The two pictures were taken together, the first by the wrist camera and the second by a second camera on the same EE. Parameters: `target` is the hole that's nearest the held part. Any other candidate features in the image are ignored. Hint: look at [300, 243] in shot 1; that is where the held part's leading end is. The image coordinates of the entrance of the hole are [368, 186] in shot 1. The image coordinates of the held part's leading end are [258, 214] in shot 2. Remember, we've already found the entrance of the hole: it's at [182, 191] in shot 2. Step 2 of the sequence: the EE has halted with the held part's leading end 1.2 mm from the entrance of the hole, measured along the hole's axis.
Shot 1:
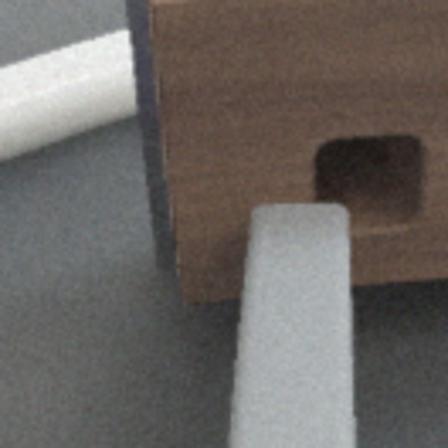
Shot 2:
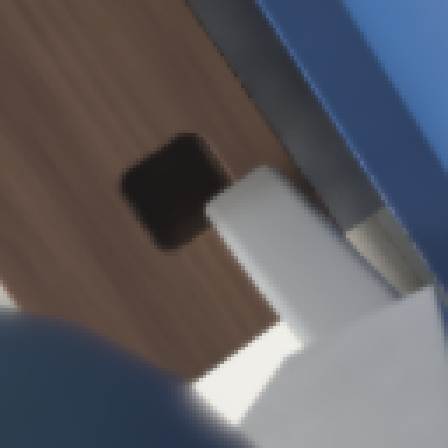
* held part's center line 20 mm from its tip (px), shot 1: [296, 340]
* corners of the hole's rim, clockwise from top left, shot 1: [314, 144], [425, 136], [419, 227], [314, 236]
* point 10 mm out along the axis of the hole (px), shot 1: [387, 228]
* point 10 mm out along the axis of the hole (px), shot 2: [189, 200]
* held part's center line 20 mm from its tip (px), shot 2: [296, 259]
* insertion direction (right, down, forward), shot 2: [-0.29, -0.05, 0.96]
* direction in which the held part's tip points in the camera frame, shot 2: [-0.38, -0.20, 0.90]
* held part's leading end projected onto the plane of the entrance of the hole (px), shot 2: [257, 213]
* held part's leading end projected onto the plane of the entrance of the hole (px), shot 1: [298, 238]
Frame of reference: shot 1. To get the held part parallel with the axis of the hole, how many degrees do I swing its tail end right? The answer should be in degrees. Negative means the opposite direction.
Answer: 10
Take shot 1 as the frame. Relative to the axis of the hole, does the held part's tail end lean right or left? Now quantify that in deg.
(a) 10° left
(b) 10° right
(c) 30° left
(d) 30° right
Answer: a
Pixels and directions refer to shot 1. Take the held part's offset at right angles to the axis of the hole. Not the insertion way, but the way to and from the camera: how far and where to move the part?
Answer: 3.8 mm closer to the camera
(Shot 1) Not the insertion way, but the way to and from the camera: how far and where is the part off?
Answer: 3.8 mm too far from the camera
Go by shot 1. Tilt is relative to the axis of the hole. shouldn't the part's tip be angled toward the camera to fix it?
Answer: yes
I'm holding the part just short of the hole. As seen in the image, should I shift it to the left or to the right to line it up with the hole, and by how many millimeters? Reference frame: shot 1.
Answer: To the right, 10.3 mm
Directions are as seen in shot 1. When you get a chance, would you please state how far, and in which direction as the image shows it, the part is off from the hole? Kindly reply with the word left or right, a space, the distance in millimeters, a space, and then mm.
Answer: left 10.3 mm
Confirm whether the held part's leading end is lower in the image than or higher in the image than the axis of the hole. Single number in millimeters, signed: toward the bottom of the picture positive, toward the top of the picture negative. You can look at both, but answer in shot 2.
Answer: 3.5
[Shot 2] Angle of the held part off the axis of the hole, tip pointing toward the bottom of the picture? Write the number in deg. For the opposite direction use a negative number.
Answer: -9
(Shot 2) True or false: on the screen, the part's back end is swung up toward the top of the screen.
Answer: False
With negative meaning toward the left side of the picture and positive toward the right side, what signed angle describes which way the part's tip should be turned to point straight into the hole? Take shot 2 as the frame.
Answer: +6°
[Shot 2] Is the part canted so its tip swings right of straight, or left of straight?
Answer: Left
